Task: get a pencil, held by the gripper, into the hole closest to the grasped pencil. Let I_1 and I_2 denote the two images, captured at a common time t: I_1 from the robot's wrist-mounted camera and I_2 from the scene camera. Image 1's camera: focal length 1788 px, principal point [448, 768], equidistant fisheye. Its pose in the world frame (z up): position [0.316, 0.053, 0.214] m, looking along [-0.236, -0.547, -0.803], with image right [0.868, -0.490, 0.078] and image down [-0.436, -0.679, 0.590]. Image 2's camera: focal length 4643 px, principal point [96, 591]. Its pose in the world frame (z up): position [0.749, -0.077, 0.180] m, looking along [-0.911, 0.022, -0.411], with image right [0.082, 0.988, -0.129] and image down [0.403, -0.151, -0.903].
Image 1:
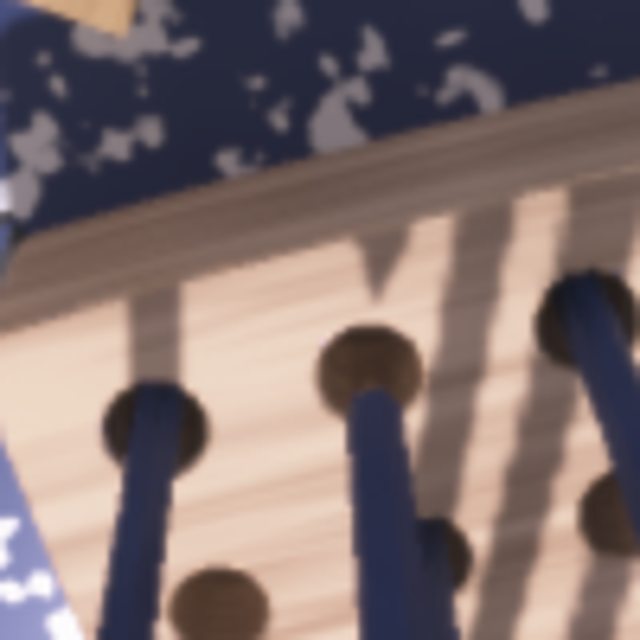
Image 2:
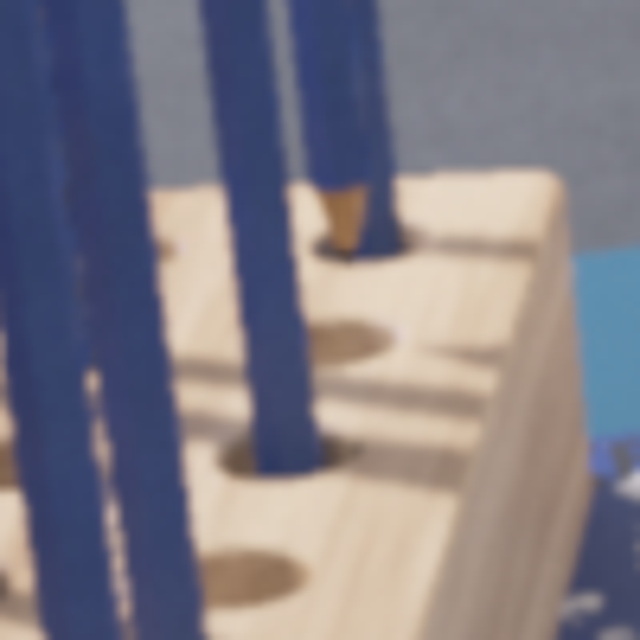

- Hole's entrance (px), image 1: [370, 374]
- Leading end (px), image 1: [371, 382]
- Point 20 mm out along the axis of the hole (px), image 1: [376, 438]
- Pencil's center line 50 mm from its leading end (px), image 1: [389, 572]
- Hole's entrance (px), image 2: [333, 341]
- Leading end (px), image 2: [348, 267]
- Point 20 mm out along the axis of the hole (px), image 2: [313, 170]
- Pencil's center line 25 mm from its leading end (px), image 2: [324, 49]
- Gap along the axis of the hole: 8.7 mm
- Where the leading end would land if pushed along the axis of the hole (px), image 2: [356, 341]
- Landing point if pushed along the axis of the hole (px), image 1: [368, 356]
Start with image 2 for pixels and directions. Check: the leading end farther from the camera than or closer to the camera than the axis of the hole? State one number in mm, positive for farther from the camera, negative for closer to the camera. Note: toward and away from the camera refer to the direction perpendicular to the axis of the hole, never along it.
-0.9
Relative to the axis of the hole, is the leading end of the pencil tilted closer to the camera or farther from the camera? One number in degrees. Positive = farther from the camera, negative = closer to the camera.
0
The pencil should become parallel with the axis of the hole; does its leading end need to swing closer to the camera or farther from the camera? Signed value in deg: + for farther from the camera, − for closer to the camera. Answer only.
0
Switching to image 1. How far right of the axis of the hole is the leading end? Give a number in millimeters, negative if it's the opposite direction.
0.0
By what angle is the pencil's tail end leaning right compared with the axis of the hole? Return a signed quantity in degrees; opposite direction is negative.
0
